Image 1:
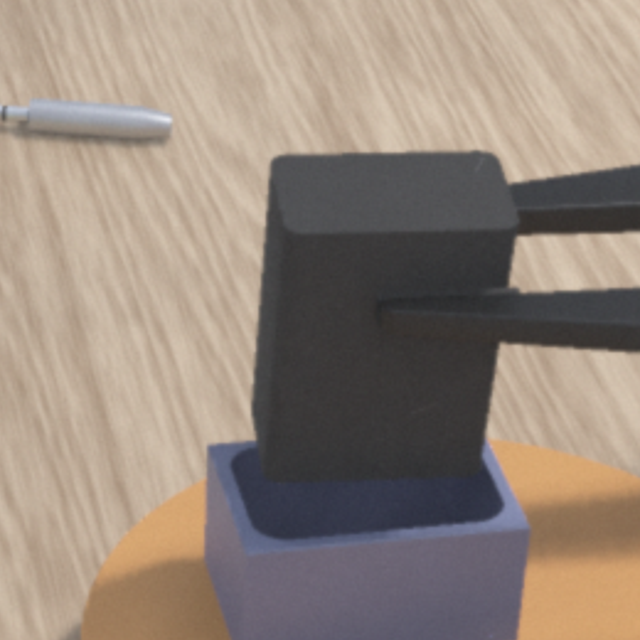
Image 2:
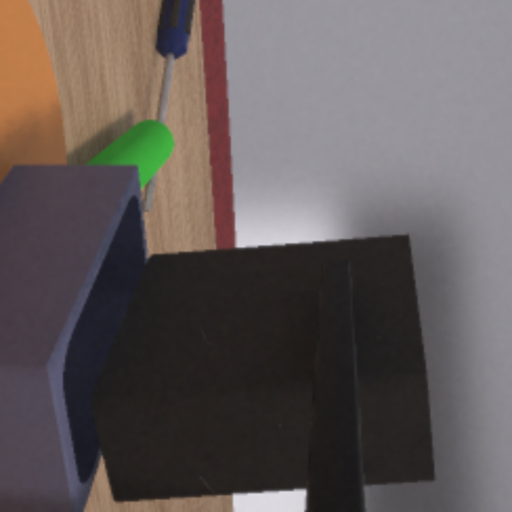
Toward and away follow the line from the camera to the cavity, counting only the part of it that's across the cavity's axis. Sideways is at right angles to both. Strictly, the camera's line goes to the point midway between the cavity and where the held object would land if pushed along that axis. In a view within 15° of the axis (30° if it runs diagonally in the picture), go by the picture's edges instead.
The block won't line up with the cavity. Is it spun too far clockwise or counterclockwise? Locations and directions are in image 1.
It's spun 4° too far clockwise.
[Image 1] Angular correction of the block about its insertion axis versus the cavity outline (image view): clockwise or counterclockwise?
counterclockwise
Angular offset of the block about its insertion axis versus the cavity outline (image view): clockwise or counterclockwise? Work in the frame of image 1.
clockwise
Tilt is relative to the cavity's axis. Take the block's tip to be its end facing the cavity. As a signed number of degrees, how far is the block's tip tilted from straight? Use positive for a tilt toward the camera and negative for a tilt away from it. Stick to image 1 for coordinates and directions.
-6°
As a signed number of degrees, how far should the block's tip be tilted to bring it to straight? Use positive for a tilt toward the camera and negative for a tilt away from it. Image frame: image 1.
+6°
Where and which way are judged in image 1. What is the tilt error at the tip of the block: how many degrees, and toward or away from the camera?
6° away from the camera
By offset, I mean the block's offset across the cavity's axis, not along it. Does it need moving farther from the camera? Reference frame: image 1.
No.
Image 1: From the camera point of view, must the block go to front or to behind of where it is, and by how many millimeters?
To front, 7.7 mm
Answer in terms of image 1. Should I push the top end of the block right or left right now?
Left
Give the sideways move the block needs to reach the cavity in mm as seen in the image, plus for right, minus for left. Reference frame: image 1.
+0.8 mm
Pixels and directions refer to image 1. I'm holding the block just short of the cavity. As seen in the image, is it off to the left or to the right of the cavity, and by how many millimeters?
To the left, 0.8 mm
